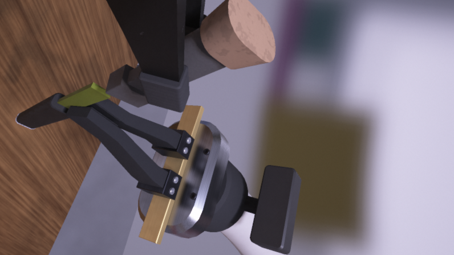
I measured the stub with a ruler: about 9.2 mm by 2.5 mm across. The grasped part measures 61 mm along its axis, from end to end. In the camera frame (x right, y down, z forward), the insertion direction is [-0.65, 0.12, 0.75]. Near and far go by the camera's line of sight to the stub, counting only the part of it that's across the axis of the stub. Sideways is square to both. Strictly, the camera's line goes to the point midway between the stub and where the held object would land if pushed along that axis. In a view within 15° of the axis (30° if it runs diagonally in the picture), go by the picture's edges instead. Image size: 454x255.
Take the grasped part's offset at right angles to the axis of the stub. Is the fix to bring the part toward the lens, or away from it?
Toward the lens, 3.1 mm.
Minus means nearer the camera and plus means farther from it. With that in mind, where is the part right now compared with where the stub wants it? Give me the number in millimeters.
+3.1 mm
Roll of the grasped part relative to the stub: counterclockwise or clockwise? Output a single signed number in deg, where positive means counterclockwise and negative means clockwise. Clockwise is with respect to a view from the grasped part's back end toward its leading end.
+8
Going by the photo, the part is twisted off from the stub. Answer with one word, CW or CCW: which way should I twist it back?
CW
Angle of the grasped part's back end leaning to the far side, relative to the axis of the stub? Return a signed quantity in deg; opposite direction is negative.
+8
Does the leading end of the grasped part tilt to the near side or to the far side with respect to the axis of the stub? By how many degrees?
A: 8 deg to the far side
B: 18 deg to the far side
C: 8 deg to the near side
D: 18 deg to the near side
C
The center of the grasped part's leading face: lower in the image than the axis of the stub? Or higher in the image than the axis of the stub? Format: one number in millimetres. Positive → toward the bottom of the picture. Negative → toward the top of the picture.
+3.7
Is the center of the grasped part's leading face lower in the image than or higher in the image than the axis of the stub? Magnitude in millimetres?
Lower, 3.7 mm
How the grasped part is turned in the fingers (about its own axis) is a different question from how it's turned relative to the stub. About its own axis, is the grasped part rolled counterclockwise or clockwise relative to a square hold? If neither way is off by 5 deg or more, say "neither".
Counterclockwise
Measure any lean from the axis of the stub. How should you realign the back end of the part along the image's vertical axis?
Tilt it down
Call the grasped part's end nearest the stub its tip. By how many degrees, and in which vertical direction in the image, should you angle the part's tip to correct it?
4° up
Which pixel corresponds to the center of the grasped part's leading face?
[124, 91]
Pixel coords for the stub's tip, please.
[101, 90]
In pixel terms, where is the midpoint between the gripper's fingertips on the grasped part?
[178, 73]
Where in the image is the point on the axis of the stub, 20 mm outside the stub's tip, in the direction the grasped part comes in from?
[123, 81]
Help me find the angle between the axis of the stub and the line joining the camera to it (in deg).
25 deg
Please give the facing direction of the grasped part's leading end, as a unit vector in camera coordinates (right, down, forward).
[-0.71, 0.23, 0.67]
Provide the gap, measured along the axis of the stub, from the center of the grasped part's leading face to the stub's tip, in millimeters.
12.4 mm
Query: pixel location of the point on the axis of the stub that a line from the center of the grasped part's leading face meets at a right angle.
[114, 84]
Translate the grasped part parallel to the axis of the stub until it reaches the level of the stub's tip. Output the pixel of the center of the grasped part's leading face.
[111, 95]
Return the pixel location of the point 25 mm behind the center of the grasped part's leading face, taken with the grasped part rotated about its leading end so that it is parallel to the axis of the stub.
[159, 78]
